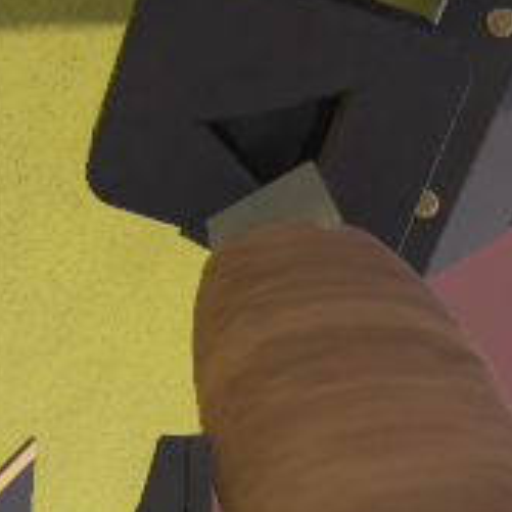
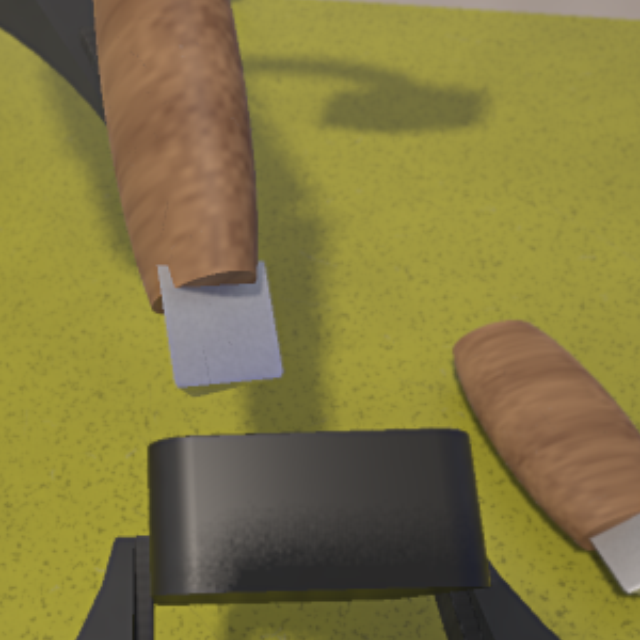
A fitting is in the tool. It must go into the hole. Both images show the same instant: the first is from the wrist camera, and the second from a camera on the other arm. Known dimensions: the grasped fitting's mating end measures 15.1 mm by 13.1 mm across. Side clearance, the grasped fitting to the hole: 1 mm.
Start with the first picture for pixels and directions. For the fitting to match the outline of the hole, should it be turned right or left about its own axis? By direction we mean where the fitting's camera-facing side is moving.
right
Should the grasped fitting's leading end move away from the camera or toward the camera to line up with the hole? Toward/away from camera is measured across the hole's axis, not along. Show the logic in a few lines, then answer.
The first picture: tip at (274, 214), hole at (280, 149)
The second picture: tip at (217, 387), hole at (264, 467)
Let g be the gap along the axis, d the offset away from the first picture's camera, and s the offset to the right in the first picture
s ≈ -3.1 mm
In the first picture it looks 7.4 mm out along the axis: 0.3 g + 0.95 d + 0.03 s = 7.4
In the second picture it looks 10.6 mm out along the axis: 0.98 g + 0.12 d + 0.13 s = 10.6
Solving: g = 10.7 mm, d = 4.5 mm
Final answer: toward
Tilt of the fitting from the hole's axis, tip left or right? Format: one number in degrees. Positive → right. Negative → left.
-3
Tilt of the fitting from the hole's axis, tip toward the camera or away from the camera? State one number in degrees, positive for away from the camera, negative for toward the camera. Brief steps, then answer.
If it were straight, the fitting would be seen about 20° from end-on
It's seen about 31° from end-on
Its tail end leans 31 - 20 = 11° away from the camera, so its tip points toward the camera
Final answer: -11
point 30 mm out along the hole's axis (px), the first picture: (306, 229)
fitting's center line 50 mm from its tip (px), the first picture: (382, 487)
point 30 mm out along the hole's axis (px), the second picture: (249, 251)
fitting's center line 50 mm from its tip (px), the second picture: (161, 37)
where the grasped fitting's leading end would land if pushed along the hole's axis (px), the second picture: (221, 468)
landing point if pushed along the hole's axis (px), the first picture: (267, 187)
